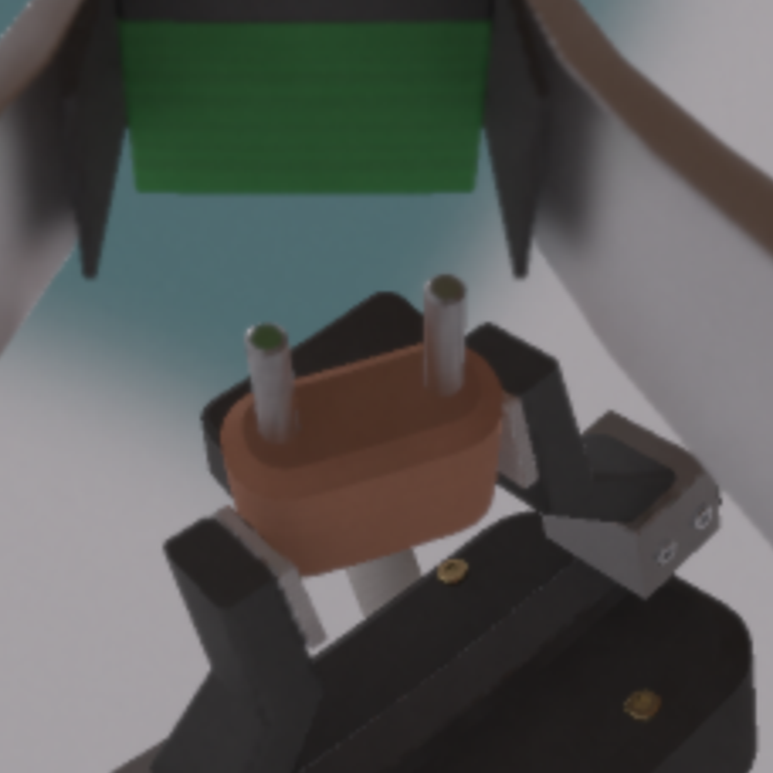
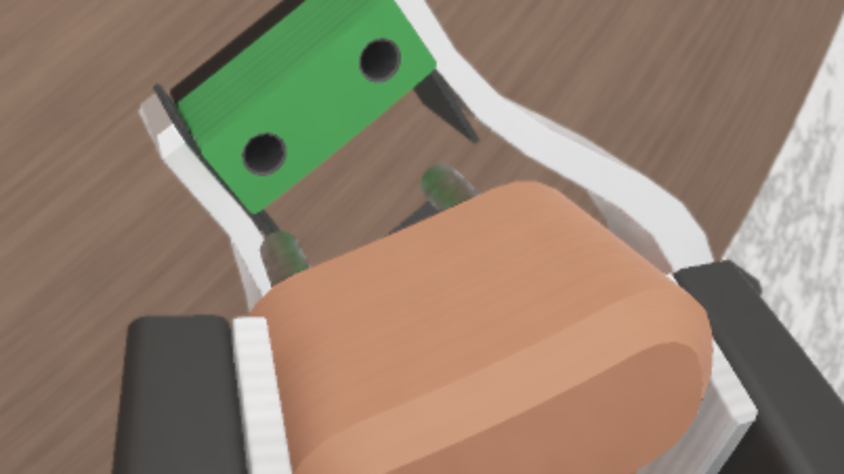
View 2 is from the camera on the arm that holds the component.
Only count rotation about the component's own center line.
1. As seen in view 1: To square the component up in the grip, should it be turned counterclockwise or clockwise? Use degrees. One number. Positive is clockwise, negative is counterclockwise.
-22
